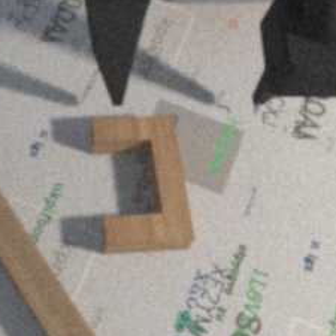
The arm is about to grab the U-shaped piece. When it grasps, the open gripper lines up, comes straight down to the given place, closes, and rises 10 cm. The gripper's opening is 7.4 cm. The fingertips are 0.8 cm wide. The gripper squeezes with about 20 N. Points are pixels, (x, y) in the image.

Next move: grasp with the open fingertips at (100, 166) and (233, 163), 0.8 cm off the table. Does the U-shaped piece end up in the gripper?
Yes.
